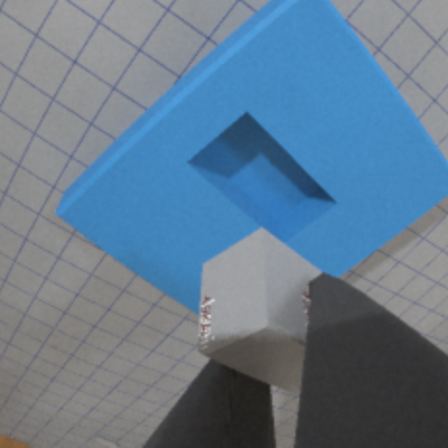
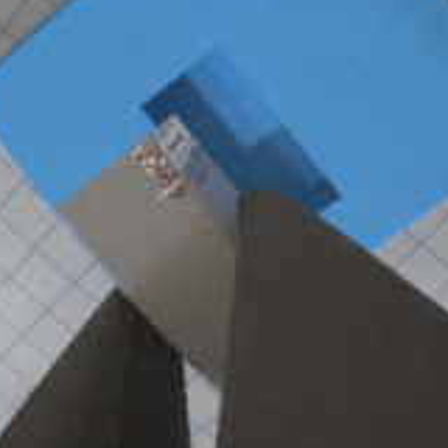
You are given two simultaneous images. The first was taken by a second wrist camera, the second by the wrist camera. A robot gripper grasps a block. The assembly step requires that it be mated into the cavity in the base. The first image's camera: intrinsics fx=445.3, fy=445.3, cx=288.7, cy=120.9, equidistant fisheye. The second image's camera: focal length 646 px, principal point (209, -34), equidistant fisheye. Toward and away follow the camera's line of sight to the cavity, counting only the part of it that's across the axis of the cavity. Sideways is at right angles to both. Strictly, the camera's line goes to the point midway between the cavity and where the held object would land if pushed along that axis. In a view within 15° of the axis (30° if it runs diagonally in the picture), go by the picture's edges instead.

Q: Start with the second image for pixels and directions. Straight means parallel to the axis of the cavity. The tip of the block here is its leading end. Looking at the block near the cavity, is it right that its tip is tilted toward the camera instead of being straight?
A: No
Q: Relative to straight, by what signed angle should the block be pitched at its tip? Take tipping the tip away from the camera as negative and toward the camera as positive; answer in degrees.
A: +9°
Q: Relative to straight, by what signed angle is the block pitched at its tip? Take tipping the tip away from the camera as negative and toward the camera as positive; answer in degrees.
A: -9°
